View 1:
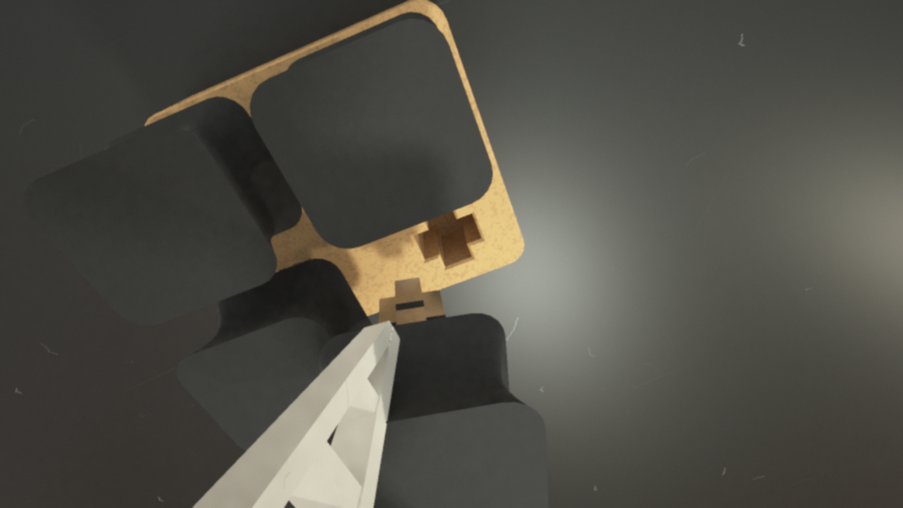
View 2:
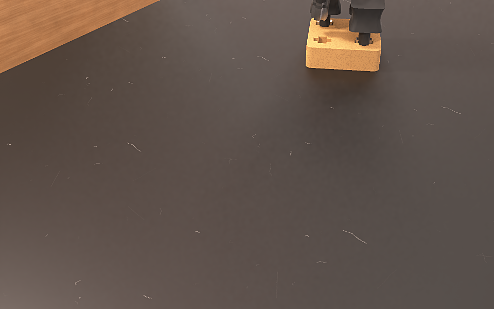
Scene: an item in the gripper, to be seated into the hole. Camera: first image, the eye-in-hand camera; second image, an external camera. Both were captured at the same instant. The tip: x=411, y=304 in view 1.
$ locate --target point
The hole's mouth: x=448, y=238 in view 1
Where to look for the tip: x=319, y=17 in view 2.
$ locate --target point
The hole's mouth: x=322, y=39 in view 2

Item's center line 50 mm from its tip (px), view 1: x=425, y=439
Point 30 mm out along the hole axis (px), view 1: x=457, y=294
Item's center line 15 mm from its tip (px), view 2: x=321, y=4
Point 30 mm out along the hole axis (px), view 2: x=324, y=12
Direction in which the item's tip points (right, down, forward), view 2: [-0.06, 0.76, 0.64]
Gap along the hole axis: 18.2 mm
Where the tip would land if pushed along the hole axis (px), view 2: x=318, y=33
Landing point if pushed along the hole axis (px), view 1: x=410, y=270

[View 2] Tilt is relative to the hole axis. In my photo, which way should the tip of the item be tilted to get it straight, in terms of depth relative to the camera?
Toward the camera

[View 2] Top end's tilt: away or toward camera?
toward

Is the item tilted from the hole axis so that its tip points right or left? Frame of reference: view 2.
Left

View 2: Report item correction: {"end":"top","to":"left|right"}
{"end":"top","to":"left"}

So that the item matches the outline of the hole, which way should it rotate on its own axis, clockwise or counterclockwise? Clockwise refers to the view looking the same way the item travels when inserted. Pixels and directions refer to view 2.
Counterclockwise

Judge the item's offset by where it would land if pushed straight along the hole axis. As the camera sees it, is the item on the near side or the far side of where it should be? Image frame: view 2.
the far side

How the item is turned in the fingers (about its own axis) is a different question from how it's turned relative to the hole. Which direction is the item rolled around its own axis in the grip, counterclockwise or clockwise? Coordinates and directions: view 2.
Clockwise
